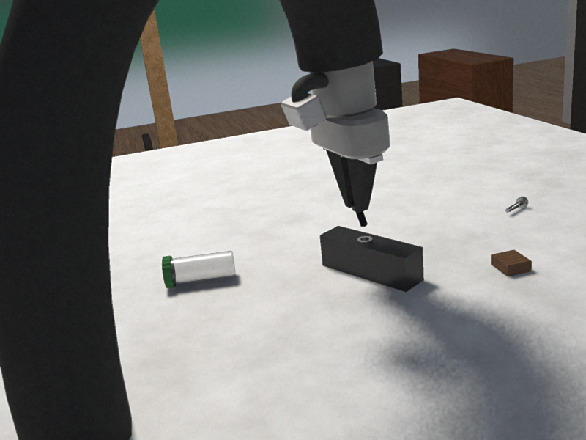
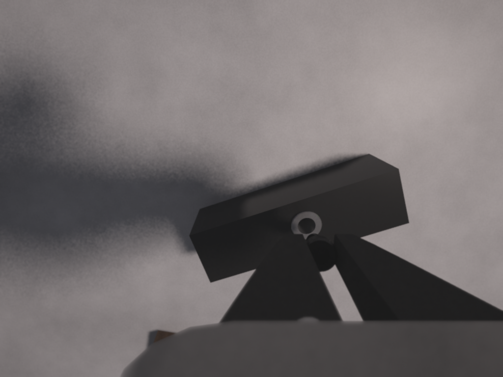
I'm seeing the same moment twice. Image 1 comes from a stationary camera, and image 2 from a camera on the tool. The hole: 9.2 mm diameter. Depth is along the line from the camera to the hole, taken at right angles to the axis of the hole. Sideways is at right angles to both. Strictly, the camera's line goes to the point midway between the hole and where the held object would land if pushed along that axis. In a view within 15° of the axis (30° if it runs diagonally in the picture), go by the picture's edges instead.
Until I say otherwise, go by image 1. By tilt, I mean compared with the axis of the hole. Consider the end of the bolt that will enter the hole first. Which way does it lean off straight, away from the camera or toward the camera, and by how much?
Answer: Away from the camera, 18°
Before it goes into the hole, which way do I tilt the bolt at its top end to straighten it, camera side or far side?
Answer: Far side
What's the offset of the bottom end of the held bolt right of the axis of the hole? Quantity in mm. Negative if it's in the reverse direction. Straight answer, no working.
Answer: 0
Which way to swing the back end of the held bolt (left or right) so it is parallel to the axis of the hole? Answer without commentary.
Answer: right
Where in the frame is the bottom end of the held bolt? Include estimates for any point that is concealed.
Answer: x=364, y=224
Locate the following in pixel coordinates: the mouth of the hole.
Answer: x=364, y=238
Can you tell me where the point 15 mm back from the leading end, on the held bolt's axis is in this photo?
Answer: x=360, y=213
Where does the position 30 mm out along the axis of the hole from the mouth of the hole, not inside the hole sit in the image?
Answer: x=363, y=212
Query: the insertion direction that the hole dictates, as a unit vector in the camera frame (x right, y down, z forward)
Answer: [0.10, 0.93, 0.36]
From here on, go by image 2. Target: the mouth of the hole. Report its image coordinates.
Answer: x=306, y=226
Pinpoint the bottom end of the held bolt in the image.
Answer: x=314, y=241
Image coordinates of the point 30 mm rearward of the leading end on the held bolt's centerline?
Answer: x=320, y=254
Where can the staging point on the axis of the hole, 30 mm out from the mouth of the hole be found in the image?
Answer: x=320, y=257
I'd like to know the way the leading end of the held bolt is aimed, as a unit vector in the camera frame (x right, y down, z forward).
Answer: [0.14, 0.03, 0.99]
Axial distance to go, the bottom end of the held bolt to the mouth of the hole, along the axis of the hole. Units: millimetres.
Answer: 16 mm
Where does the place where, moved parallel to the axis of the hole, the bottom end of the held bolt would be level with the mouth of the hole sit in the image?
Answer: x=307, y=226
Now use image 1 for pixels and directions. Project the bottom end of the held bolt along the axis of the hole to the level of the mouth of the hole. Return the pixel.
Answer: x=364, y=238
